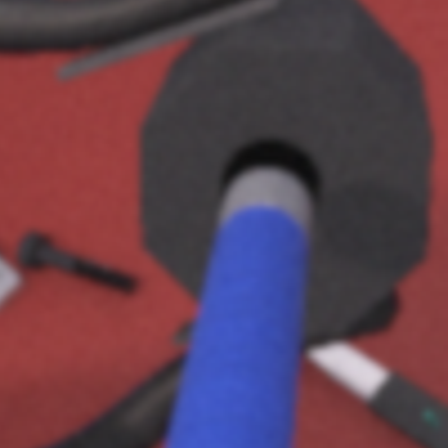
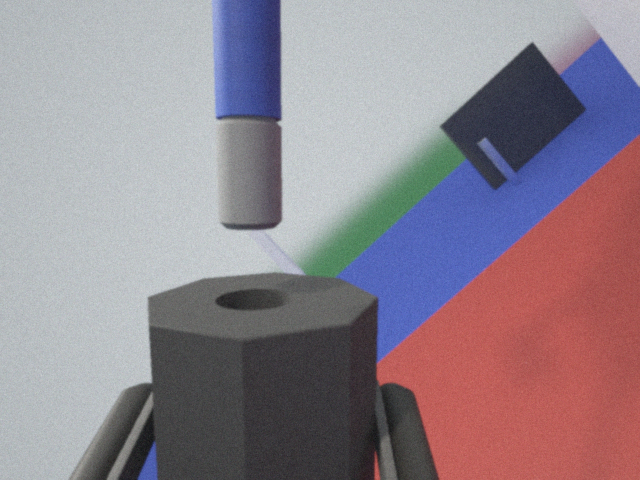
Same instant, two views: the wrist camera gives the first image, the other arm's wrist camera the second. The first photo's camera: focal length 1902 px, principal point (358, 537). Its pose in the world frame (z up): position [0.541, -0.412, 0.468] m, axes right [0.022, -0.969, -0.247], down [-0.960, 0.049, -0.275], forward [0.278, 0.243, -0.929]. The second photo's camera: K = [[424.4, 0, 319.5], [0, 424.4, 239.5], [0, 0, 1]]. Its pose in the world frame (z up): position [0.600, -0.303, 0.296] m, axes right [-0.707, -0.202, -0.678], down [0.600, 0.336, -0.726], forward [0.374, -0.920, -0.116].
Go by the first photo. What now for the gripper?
It's lined up and straight, so push it straight in.
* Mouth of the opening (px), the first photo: (271, 189)
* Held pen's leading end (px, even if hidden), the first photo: (267, 210)
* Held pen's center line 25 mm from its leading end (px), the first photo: (256, 281)
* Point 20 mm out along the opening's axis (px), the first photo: (263, 238)
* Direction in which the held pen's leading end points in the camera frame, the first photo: [0.00, -0.41, 0.91]
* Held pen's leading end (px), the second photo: (250, 227)
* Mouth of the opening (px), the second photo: (254, 298)
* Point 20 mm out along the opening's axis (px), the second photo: (251, 158)
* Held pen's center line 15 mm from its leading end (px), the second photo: (249, 118)
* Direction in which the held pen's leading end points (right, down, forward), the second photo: [-0.01, 0.99, 0.14]
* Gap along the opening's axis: 10.4 mm
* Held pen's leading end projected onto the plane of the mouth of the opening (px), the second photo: (252, 298)
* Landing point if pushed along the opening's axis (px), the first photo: (271, 186)
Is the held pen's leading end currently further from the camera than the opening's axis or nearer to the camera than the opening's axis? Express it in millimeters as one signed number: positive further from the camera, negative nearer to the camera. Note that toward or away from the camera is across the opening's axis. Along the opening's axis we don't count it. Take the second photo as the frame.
0.2
